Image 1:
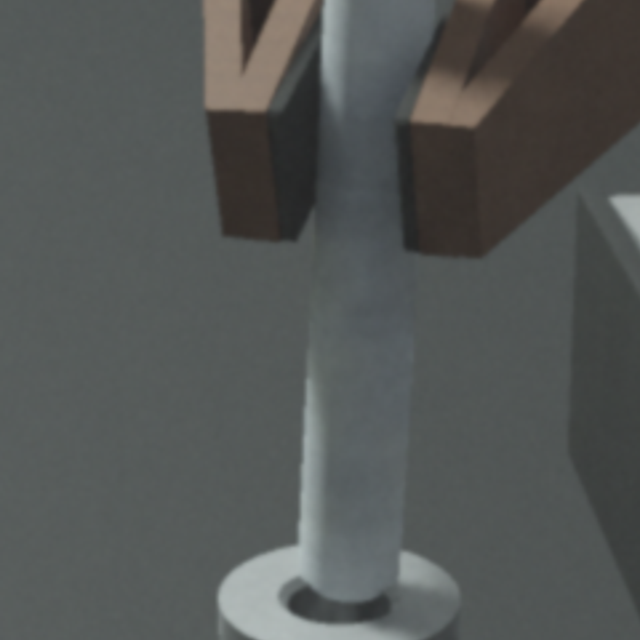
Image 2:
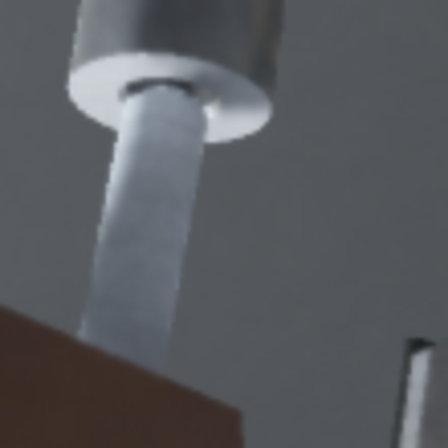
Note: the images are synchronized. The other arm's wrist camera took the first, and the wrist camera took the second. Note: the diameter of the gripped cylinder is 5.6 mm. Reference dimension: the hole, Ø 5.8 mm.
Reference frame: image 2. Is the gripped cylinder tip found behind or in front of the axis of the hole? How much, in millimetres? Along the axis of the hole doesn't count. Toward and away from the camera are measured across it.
In front, 0.6 mm
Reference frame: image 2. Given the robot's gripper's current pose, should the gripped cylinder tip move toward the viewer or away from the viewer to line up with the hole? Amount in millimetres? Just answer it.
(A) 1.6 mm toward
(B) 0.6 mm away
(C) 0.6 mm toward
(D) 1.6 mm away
B
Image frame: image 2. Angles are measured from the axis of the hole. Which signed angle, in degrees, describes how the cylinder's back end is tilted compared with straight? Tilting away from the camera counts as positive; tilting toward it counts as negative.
-5°
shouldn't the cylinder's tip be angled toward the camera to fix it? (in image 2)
yes
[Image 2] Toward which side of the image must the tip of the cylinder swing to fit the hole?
Left
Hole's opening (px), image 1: (338, 596)
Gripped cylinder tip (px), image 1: (347, 588)
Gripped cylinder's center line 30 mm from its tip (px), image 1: (376, 54)
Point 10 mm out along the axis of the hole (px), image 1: (338, 432)
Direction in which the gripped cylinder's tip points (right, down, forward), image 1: [-0.01, 0.94, 0.35]
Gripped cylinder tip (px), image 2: (168, 101)
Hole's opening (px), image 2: (169, 100)
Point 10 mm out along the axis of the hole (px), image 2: (147, 243)
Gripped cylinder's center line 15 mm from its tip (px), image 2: (129, 310)
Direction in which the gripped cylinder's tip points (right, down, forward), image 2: [0.19, -0.95, 0.26]
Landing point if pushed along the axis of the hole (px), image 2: (169, 96)
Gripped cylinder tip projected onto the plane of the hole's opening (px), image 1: (347, 593)
